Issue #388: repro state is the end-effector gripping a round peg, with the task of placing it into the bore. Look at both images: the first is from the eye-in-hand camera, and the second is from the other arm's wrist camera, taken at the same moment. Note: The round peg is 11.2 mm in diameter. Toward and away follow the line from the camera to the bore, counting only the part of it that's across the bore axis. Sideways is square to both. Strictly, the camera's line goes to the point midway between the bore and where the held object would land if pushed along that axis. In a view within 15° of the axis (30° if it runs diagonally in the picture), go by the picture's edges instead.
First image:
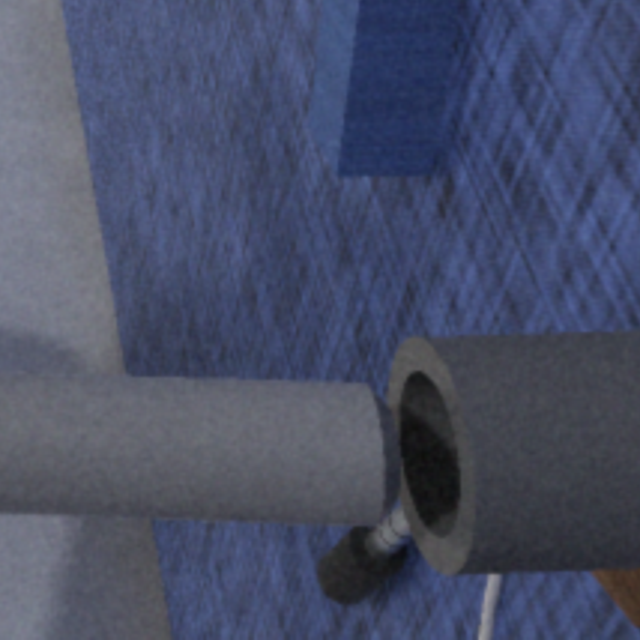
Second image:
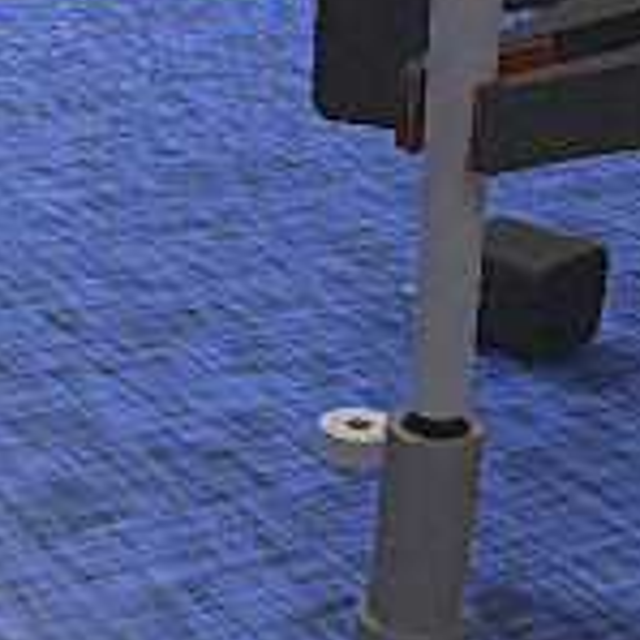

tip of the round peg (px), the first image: (388, 454)
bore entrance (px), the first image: (427, 453)
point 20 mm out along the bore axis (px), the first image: (186, 460)
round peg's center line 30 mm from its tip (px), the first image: (24, 442)
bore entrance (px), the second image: (435, 424)
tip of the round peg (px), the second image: (438, 411)
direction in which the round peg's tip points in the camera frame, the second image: [0.01, 0.81, 0.58]
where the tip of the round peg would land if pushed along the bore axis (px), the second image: (436, 426)
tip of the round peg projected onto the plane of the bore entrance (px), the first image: (424, 453)

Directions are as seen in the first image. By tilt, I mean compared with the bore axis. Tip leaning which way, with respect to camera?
Toward the camera.
